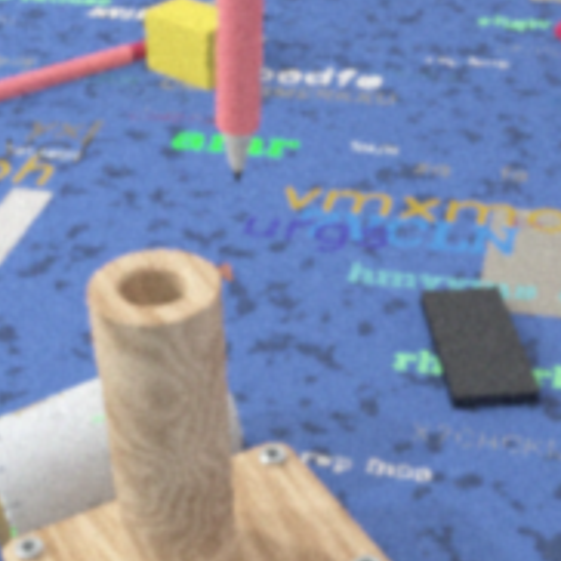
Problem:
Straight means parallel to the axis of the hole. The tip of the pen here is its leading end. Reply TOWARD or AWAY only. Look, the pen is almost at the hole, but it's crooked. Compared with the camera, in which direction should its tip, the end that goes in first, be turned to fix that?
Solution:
TOWARD

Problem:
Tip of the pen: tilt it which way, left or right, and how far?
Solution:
3° to the right

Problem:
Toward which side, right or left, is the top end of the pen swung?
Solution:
right

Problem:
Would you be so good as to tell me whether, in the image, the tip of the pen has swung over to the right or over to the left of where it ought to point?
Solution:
It has swung 3° over to the left.

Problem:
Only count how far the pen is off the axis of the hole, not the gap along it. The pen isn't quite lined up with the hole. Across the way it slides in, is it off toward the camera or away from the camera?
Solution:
away

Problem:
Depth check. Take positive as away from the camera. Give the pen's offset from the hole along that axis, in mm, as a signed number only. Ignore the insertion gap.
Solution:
+19.2

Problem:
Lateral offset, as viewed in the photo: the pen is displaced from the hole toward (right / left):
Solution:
Right

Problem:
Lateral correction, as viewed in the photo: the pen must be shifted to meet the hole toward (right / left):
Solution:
Left

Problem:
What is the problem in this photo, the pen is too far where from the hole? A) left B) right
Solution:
B
